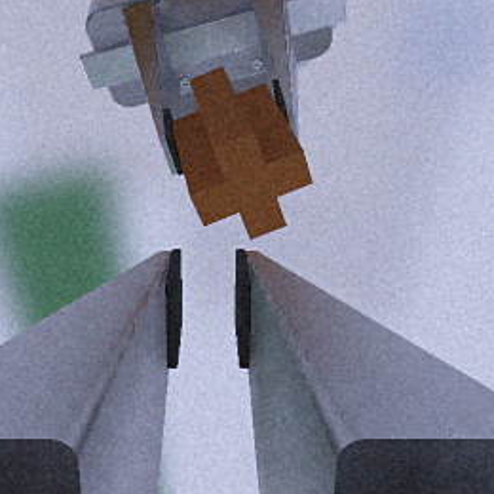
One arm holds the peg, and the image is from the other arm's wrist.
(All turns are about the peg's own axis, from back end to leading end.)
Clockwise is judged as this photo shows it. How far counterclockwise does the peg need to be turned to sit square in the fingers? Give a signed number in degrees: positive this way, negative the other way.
-6

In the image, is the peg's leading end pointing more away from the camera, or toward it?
toward

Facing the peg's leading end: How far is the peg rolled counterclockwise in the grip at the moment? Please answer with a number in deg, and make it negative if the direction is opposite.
6
